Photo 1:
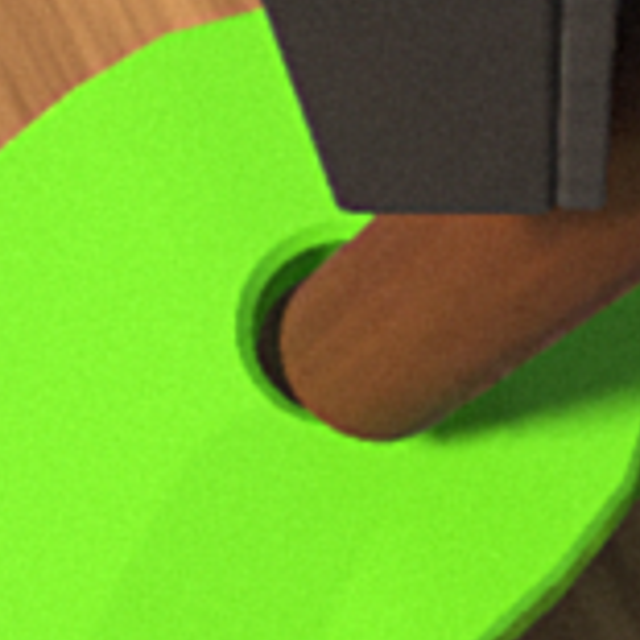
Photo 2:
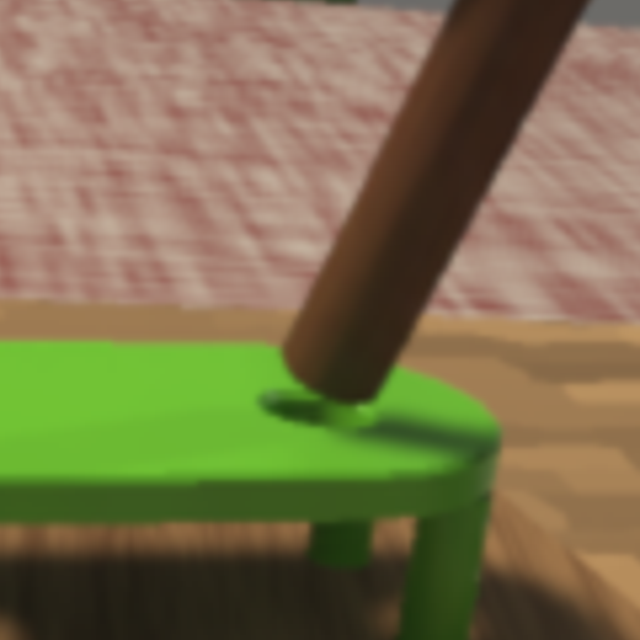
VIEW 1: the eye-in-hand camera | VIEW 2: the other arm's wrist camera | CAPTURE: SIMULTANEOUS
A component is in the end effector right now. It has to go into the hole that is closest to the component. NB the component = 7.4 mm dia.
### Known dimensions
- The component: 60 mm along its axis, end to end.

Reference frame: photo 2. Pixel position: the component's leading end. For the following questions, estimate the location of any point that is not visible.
(328, 376)
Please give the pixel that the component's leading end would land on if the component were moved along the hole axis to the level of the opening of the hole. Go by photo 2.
(321, 419)
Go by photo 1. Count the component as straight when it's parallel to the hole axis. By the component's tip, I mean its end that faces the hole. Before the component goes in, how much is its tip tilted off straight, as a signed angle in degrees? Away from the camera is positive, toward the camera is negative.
+9°
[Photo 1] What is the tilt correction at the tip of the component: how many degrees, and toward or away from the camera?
9° toward the camera
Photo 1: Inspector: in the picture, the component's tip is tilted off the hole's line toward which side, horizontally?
Left
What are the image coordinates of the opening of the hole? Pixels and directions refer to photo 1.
(346, 322)
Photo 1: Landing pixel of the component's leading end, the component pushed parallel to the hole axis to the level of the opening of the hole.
(375, 379)
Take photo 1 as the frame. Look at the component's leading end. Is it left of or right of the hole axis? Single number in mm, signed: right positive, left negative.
1
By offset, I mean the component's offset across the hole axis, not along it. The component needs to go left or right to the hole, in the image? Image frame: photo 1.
Left
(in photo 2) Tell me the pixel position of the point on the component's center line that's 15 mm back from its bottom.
(427, 182)
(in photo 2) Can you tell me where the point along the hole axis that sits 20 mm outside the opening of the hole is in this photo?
(362, 107)
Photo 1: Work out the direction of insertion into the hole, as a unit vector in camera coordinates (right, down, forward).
[0.00, 0.35, 0.94]
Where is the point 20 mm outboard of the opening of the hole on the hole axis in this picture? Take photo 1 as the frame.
(312, 97)
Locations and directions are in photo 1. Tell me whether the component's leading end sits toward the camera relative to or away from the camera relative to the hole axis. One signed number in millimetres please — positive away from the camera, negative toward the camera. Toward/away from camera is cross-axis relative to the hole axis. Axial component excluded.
-3
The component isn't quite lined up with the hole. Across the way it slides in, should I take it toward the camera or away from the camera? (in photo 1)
away
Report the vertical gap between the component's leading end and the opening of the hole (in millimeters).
3
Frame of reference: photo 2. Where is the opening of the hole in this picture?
(319, 407)
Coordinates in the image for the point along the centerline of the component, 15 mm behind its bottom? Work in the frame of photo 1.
(509, 239)
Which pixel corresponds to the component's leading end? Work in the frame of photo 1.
(371, 351)
